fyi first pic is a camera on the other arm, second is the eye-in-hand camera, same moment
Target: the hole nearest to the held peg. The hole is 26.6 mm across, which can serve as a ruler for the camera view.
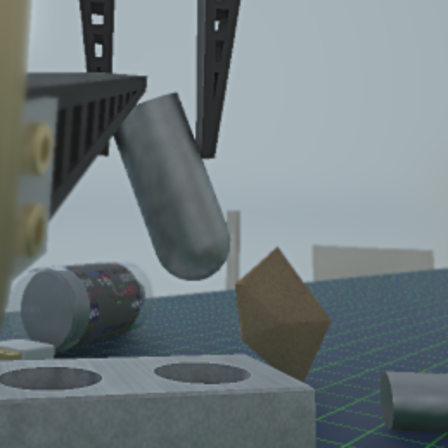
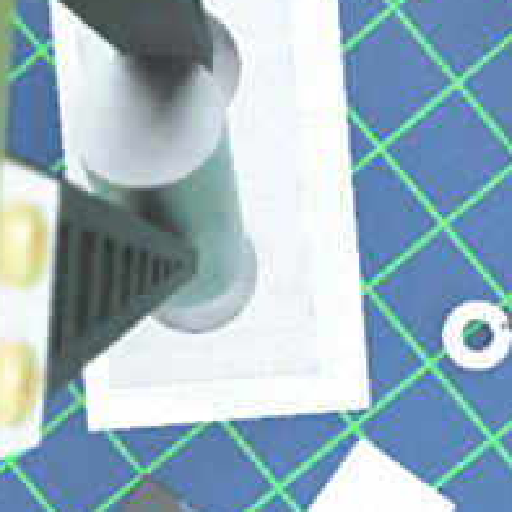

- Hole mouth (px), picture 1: (202, 372)
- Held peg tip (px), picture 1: (205, 277)
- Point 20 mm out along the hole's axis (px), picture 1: (203, 296)
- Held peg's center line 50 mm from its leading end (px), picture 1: (145, 113)
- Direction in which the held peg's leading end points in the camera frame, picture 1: [0.35, 0.93, -0.09]
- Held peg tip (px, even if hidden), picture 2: (191, 271)
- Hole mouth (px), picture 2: (194, 270)
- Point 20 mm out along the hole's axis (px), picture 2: (184, 267)
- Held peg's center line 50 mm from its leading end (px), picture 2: (149, 126)
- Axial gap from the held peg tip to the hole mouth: 25 mm
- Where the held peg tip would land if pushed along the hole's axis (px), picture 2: (203, 274)
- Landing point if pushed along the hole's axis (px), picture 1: (203, 371)
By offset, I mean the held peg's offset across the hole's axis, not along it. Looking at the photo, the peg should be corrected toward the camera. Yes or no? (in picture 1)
Yes
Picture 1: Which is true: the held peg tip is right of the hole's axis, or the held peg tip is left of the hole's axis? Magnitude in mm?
0 mm
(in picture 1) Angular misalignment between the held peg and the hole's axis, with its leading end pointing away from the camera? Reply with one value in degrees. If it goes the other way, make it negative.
+8
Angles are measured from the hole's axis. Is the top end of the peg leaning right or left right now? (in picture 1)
Left
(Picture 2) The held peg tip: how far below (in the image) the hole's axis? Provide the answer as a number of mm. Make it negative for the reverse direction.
+1
